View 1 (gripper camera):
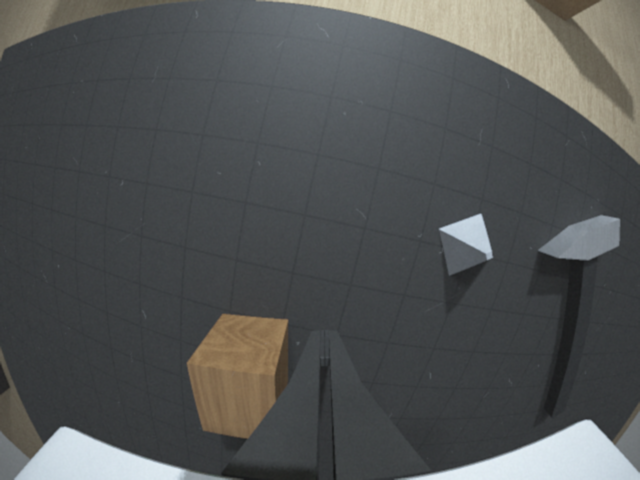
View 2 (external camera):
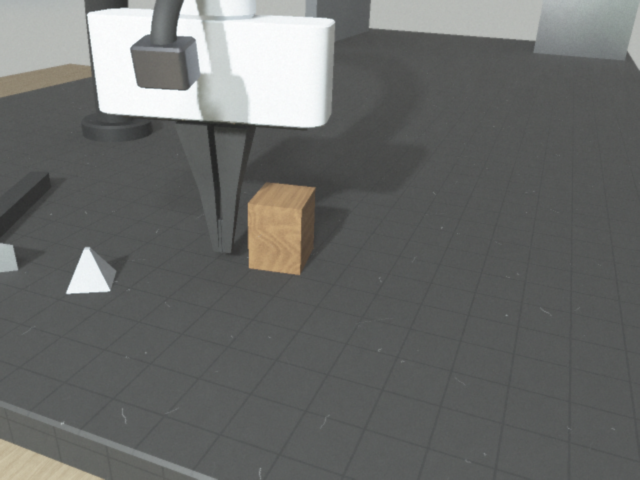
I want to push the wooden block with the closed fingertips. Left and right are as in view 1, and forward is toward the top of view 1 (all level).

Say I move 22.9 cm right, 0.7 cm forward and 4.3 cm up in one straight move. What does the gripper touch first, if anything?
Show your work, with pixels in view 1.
Path of the gripper's tip: (324, 334) to (634, 315)
Height above the table: 1.1 cm to 5.4 cm
Nothing is in the way.
Answer: Nothing
